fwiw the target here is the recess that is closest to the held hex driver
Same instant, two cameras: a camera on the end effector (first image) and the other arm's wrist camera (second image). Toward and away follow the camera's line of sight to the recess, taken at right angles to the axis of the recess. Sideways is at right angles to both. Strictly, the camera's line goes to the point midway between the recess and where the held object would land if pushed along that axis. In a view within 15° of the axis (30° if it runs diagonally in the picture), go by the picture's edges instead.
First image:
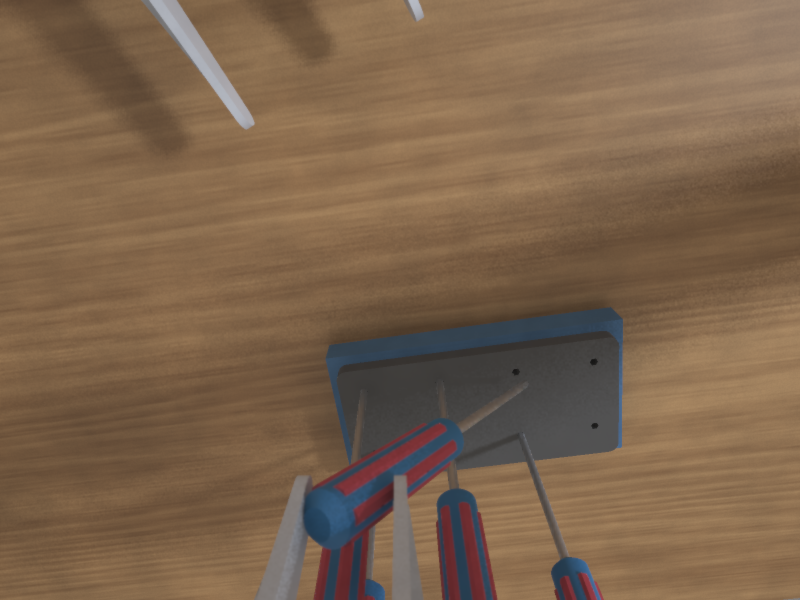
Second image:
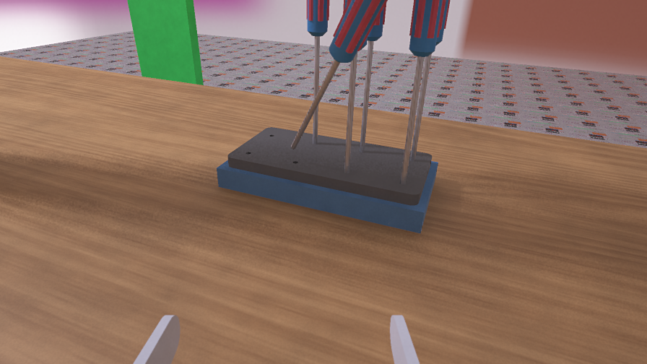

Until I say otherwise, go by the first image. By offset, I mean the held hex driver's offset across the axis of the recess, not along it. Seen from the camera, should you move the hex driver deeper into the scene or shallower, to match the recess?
Shallower
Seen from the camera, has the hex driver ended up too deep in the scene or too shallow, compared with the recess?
Too deep
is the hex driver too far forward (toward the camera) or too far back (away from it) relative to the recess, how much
too far back, 1.2 mm
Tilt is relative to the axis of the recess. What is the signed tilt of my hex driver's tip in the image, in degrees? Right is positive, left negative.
21.1°
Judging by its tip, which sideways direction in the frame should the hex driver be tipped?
Left
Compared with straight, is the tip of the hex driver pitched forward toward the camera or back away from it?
The tip is pitched back away from the camera.
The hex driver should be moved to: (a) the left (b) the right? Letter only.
a
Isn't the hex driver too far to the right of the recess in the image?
Yes
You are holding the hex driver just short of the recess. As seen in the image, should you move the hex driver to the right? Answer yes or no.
No
